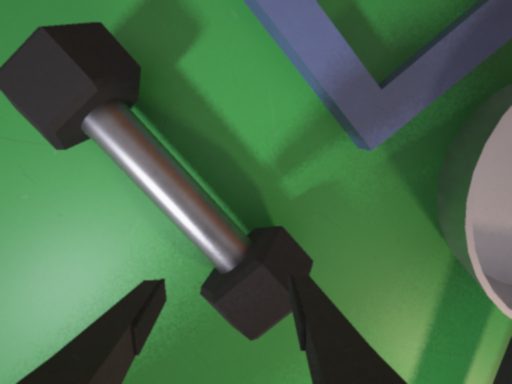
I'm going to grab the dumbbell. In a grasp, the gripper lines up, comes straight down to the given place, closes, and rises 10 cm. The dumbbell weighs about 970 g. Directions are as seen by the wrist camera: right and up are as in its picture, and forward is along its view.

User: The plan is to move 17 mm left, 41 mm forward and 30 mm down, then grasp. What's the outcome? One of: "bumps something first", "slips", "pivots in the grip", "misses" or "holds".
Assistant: bumps something first

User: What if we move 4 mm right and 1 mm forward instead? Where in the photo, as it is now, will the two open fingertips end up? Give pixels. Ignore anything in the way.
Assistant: (177, 288) and (299, 285)

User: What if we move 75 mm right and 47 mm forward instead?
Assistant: (322, 263) and (413, 260)

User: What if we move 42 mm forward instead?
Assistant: (188, 265) and (281, 262)

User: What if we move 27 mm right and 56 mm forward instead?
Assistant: (238, 259) and (323, 257)

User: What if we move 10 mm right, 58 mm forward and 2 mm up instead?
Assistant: (210, 256) and (295, 253)
